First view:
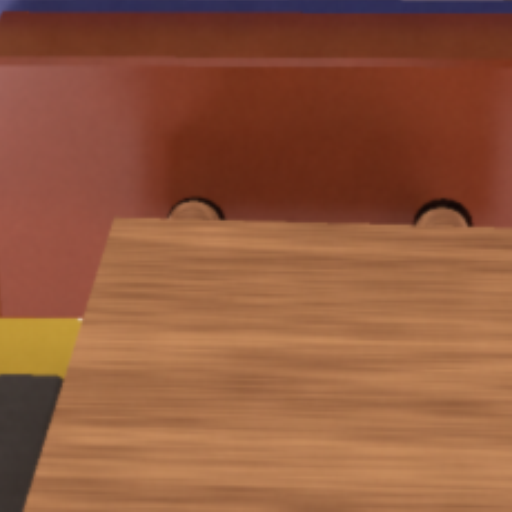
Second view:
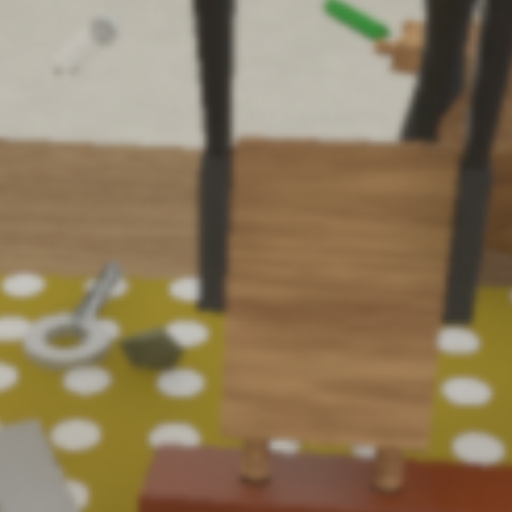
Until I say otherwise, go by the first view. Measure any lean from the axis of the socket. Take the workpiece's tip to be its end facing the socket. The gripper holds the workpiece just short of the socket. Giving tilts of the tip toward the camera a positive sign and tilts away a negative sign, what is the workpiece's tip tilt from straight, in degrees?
-2°
